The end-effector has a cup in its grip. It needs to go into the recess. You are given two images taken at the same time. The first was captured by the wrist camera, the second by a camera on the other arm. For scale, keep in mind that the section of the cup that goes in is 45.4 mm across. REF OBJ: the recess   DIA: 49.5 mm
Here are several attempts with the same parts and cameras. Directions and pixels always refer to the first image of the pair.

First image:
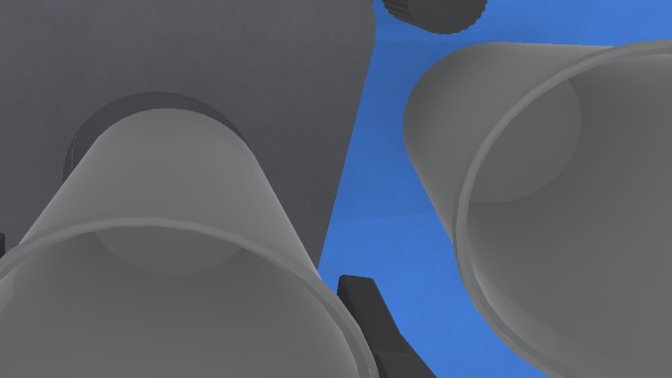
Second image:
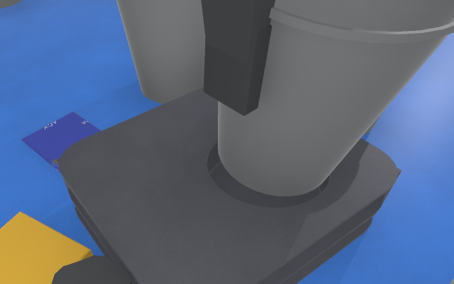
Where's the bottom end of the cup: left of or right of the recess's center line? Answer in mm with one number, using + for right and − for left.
3.0

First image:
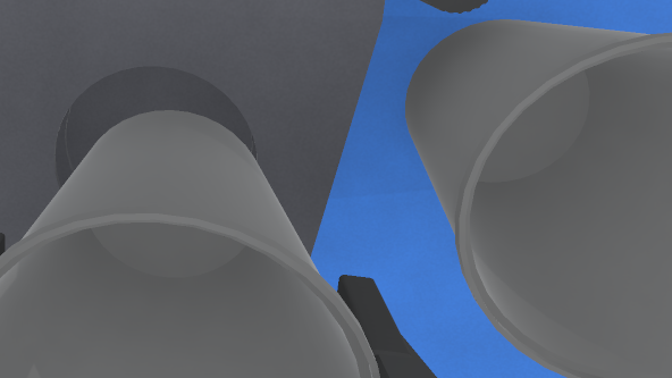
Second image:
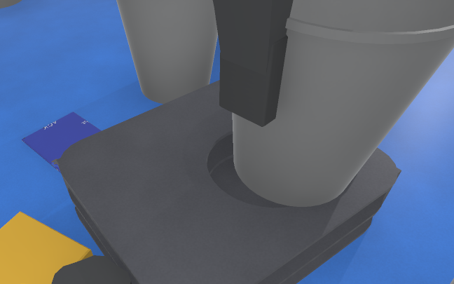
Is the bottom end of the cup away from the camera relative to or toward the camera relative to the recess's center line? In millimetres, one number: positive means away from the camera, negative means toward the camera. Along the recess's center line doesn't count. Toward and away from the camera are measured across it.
7.5
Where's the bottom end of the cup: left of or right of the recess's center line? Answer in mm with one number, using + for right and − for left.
4.9

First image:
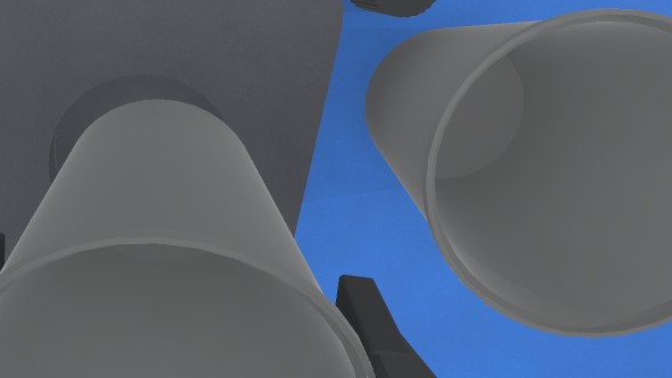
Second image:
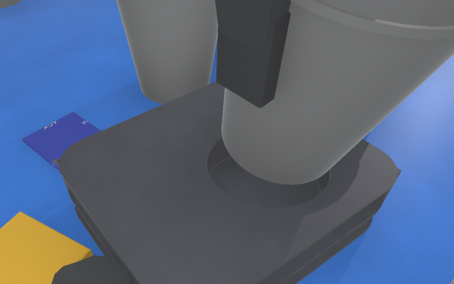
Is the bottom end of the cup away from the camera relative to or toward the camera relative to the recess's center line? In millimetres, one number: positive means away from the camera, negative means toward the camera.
0.8
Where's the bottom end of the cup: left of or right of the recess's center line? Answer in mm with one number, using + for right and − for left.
4.0

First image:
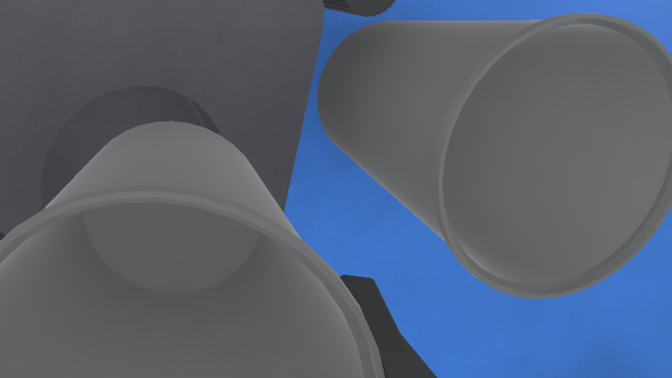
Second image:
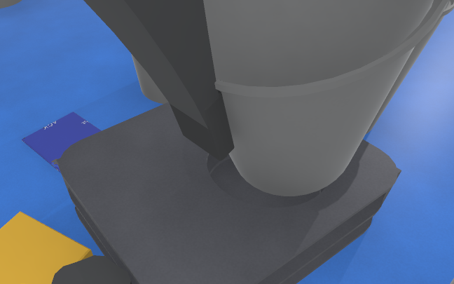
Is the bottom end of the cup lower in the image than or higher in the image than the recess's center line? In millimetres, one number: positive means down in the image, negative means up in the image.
4.9
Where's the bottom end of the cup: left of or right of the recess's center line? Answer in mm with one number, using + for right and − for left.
6.1
